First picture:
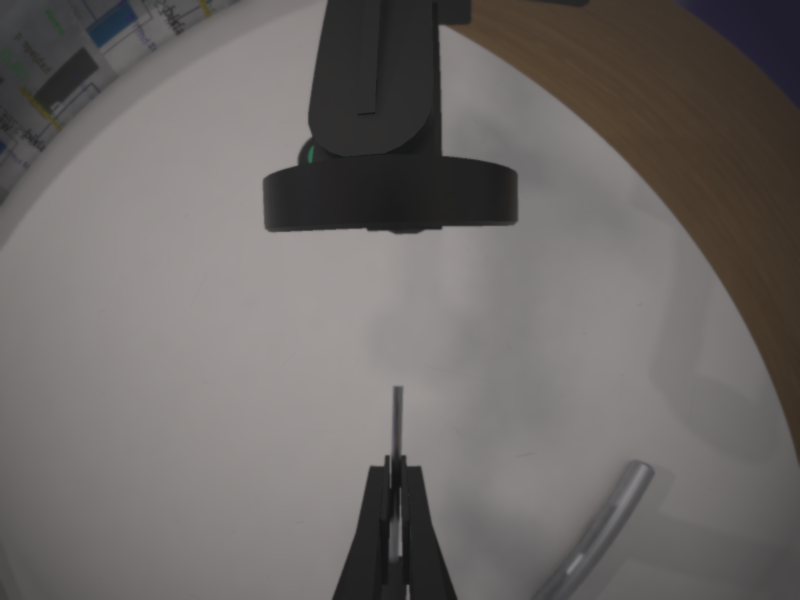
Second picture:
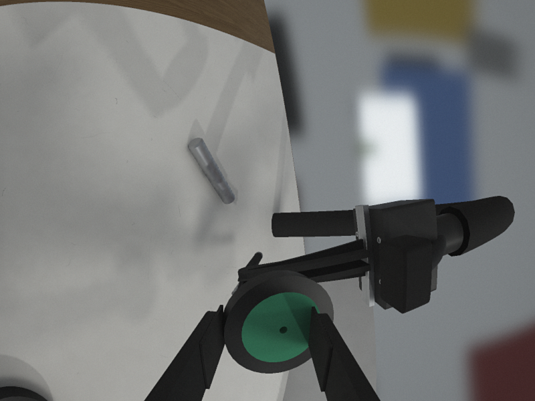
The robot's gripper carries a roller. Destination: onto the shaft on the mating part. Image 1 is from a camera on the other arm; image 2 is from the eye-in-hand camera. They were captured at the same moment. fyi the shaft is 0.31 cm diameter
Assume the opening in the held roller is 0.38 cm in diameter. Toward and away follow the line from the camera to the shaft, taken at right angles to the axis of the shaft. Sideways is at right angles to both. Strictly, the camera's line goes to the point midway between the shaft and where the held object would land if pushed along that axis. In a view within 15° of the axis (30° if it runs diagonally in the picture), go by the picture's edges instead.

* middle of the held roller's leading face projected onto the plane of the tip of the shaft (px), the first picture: [386, 402]
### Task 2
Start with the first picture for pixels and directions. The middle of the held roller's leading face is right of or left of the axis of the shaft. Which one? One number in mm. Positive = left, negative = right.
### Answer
2.7
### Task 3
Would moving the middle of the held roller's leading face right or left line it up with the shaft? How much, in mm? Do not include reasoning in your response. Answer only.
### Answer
right, 2.7 mm
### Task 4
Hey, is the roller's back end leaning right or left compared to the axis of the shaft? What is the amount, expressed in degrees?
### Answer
left, 3 degrees
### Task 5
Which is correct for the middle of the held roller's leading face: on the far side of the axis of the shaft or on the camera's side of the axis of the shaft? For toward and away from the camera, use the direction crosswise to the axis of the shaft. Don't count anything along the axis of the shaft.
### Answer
camera's side
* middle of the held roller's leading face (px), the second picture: [276, 320]
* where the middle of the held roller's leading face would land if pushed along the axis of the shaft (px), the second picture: [279, 293]
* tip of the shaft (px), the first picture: [398, 385]
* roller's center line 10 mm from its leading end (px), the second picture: [283, 330]
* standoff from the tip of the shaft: 36.7 mm
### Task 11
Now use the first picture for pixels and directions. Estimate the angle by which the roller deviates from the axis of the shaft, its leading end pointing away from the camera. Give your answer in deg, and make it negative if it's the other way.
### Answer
22
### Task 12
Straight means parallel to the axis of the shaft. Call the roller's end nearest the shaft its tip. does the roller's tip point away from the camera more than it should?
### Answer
yes
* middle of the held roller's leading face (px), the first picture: [391, 224]
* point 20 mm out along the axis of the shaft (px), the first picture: [399, 316]
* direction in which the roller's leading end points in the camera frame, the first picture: [0.02, 0.97, 0.24]
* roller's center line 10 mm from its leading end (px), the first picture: [390, 177]
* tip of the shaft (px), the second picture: [233, 293]
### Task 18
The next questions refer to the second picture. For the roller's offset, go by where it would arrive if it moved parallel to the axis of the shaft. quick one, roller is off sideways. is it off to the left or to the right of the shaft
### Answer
to the right
